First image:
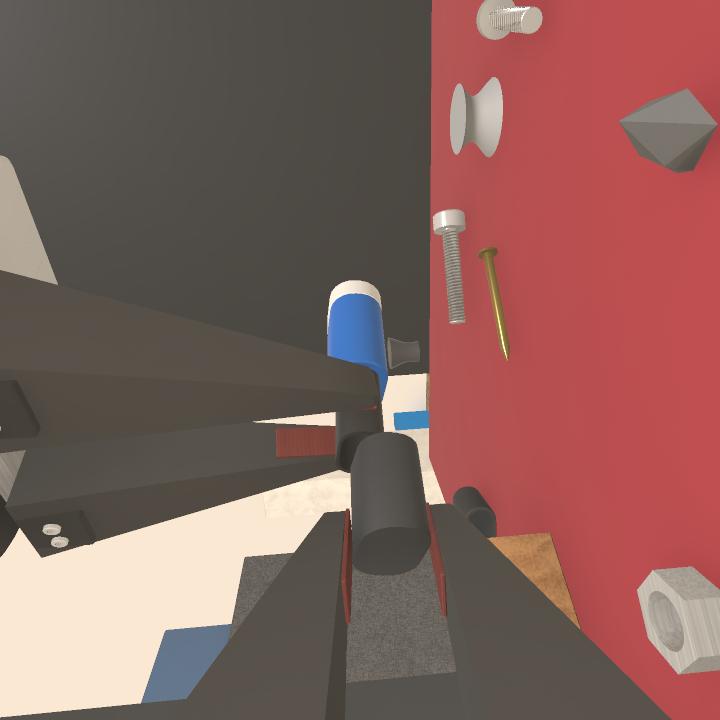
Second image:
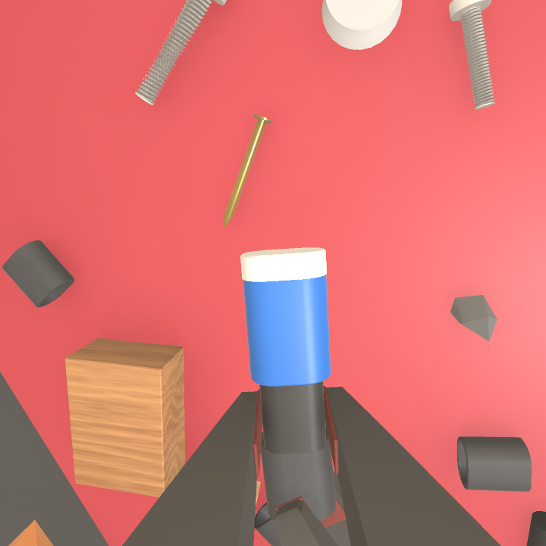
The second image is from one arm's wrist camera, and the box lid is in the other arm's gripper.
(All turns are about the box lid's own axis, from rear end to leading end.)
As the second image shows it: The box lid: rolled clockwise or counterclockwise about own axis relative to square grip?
Counterclockwise

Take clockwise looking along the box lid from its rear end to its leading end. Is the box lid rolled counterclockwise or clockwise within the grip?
Clockwise

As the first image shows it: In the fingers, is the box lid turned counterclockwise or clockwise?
Clockwise

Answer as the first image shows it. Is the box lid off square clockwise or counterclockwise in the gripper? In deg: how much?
Clockwise, 16.3°
